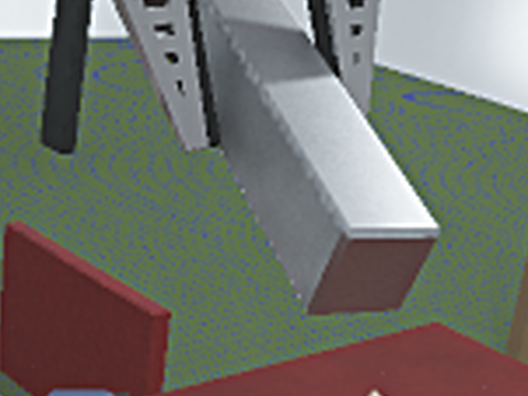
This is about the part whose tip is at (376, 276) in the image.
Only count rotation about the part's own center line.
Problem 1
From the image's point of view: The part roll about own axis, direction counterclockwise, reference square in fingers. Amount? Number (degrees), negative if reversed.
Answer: -17.7
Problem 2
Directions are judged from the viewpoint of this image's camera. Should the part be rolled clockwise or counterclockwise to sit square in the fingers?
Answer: Counterclockwise
